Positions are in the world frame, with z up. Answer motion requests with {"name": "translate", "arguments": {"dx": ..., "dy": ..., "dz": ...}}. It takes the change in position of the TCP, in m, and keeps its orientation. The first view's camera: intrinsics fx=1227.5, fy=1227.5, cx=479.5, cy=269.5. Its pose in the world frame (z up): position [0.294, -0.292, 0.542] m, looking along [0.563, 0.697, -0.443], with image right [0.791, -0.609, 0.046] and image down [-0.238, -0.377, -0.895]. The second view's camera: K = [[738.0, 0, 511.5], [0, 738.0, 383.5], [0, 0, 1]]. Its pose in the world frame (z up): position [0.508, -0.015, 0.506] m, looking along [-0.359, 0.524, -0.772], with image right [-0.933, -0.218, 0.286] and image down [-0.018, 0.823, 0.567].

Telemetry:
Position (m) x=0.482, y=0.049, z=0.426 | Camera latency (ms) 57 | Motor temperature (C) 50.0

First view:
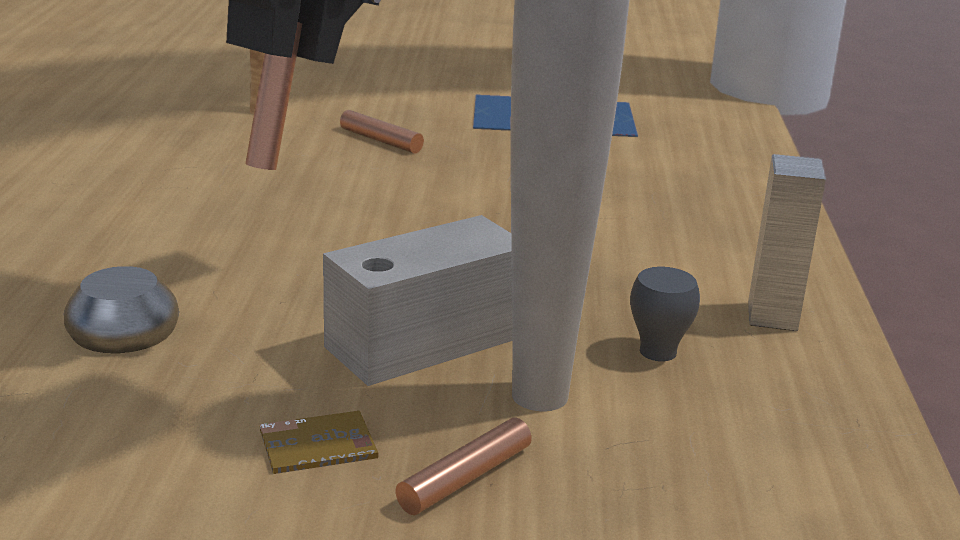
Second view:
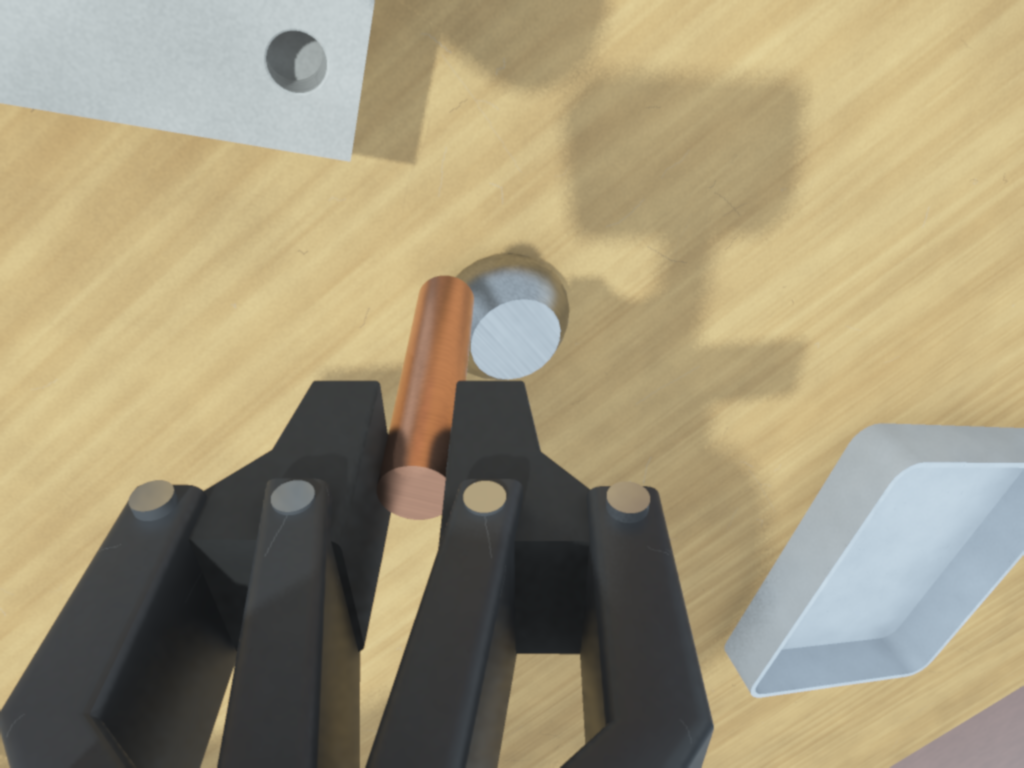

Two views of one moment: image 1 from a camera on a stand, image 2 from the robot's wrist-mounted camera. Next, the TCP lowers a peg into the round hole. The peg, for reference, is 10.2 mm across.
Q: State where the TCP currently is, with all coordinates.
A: x=0.482, y=0.049, z=0.426
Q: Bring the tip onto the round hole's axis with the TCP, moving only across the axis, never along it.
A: {"name": "translate", "arguments": {"dx": 0.026, "dy": -0.030, "dz": 0.000}}
